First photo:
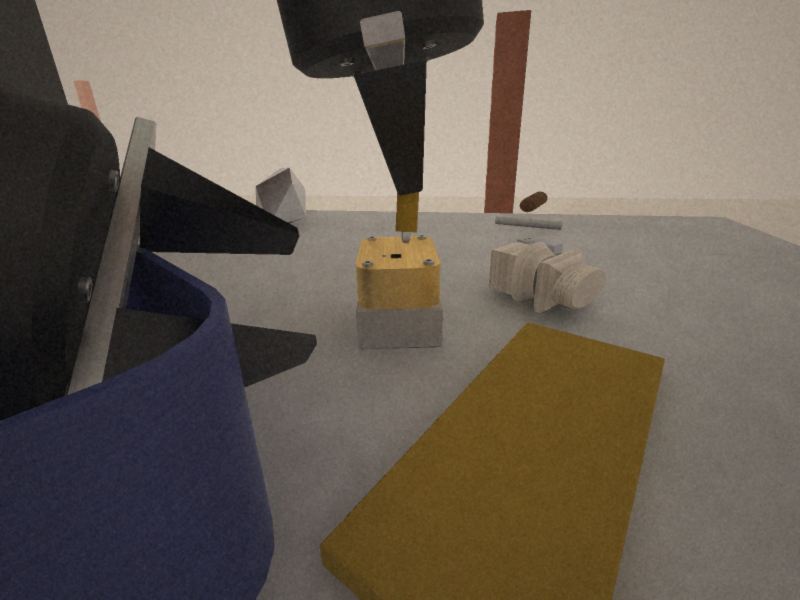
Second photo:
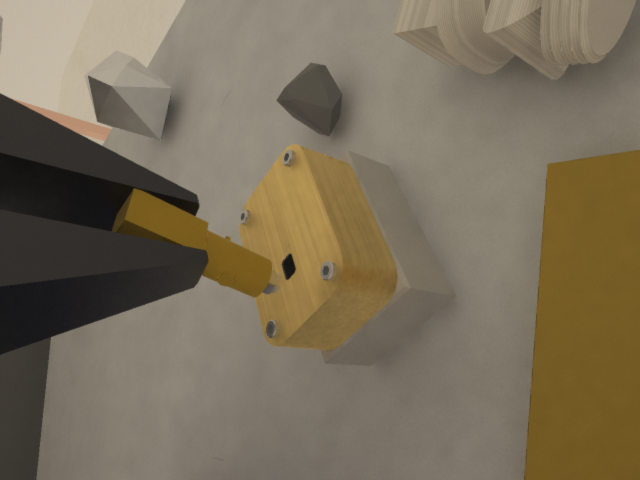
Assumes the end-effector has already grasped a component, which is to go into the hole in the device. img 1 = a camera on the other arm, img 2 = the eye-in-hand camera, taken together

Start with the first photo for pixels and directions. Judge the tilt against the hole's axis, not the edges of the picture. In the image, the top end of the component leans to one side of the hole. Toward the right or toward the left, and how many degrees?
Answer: Toward the right, 4°
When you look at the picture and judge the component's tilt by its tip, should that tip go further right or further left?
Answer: The tip should go further right.
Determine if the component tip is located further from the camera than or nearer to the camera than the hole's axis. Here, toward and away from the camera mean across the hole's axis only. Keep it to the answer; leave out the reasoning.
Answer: Nearer
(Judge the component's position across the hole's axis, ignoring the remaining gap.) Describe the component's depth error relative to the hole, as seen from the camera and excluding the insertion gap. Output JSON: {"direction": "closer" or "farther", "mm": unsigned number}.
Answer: {"direction": "closer", "mm": 10.8}
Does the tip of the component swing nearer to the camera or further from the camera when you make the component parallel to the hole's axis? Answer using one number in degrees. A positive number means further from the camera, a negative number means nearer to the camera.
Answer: 14
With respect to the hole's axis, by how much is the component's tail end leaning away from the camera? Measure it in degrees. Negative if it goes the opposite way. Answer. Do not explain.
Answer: 14
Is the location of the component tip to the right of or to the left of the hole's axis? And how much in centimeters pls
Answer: Right, 0.45 cm
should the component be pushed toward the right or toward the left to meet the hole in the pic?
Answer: toward the left
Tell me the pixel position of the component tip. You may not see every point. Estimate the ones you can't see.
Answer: (405, 243)
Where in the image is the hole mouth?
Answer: (395, 256)
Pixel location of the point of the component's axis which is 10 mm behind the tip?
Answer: (406, 219)
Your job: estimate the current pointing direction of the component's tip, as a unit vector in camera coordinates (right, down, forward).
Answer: [-0.05, 0.99, 0.15]
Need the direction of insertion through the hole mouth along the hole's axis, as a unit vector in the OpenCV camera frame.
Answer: [0.03, 0.92, 0.39]
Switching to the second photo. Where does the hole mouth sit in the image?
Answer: (288, 266)
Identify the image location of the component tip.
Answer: (277, 285)
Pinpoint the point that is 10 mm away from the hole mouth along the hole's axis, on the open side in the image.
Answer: (257, 260)
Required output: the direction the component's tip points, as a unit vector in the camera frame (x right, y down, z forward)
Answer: [0.78, 0.41, 0.47]
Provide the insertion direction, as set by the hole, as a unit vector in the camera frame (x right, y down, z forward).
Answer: [0.78, 0.19, 0.59]
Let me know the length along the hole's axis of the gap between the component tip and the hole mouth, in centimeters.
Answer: 0.92 cm
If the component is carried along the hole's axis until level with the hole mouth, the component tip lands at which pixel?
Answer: (307, 290)
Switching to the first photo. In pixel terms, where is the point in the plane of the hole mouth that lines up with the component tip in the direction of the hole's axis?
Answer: (405, 263)
